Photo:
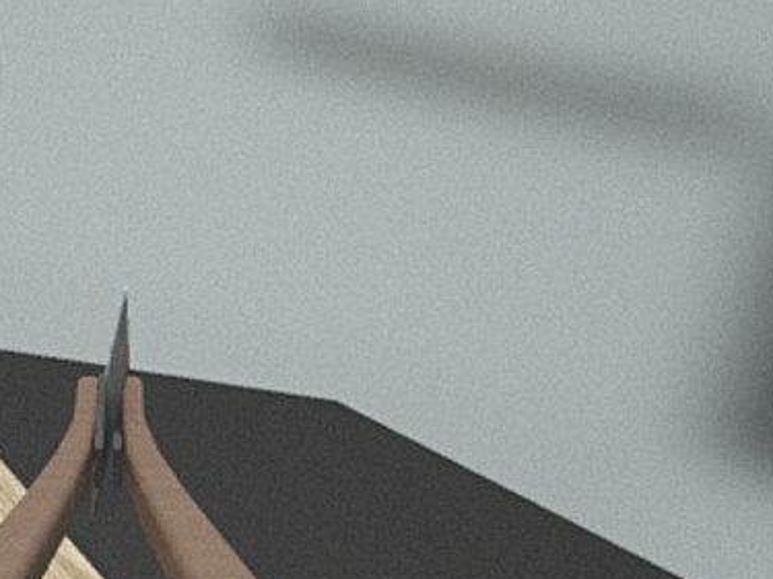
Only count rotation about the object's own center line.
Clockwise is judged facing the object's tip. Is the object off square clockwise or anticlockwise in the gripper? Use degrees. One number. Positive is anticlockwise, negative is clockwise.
12.3
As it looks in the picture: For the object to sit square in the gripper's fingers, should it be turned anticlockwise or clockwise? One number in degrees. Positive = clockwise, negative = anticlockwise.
-12.3
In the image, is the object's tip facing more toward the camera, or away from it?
Away
